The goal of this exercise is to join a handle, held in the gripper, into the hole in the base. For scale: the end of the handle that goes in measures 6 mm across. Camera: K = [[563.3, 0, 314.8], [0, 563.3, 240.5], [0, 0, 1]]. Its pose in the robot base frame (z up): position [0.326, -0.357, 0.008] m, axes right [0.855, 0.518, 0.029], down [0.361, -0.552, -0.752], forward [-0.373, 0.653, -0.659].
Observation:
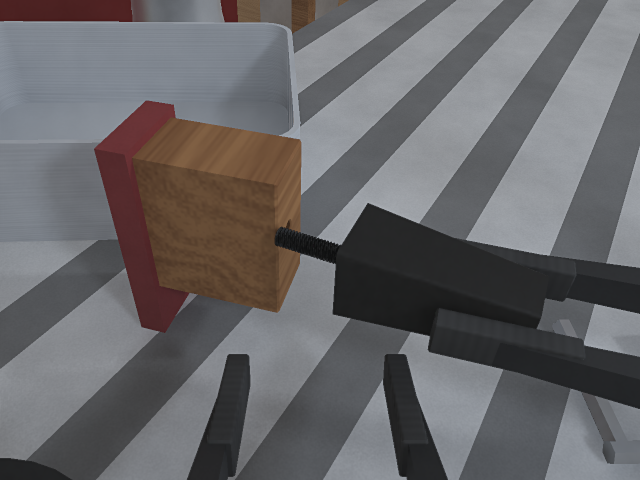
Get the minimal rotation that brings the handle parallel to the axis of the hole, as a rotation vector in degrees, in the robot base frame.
[0, 0, 9]

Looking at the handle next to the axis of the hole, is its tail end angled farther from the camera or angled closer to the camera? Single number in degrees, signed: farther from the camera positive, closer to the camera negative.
-7

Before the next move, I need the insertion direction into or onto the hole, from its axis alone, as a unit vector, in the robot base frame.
[-0.96, -0.27, 0.00]

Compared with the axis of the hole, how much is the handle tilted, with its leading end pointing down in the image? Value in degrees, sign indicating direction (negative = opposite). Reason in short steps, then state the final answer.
Leading end at [278, 236]
50 mm back along its center line: [449, 289]
If it were straight, that would be at [454, 271]
The difference has a component of 17.8 px down in the image
At about 3.75 px/mm, that's 17.8 / 3.75 = 4.7 mm
Its tail end leans asin(4.7 / 50) = 5° that way, so its leading end points up in the image
Answer: -5

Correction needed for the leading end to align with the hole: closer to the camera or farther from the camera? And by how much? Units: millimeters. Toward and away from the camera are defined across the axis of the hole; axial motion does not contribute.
12.5 mm farther

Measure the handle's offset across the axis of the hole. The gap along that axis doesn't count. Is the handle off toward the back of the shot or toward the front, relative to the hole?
Toward the front

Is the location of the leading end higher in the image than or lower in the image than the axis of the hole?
Lower

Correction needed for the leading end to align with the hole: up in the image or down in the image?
Up

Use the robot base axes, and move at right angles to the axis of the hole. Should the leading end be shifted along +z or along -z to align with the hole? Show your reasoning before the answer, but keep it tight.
Move down in the image ≈ -2.0 mm, along [0.18, -0.64, -0.74]
Move farther from the camera ≈ 12.5 mm, along [-0.20, 0.72, -0.67]
z: -2.0 × -0.74 + 12.5 × -0.67 = -6.9 mm
Answer: -z

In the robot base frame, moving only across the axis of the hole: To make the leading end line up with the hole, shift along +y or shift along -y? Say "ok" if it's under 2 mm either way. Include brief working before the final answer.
Move down in the image ≈ -2.0 mm, along [0.18, -0.64, -0.74]
Move farther from the camera ≈ 12.5 mm, along [-0.20, 0.72, -0.67]
y: -2.0 × -0.64 + 12.5 × 0.72 = 10.3 mm
Answer: +y
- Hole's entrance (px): [287, 231]
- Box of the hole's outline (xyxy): [284, 220, 291, 241]
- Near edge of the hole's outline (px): [285, 230]
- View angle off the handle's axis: 69 degrees
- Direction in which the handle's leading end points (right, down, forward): [-0.91, -0.28, 0.29]
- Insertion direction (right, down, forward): [-0.96, -0.20, 0.18]
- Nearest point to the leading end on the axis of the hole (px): [289, 231]
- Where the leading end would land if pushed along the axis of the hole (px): [276, 235]
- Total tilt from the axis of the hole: 9 degrees
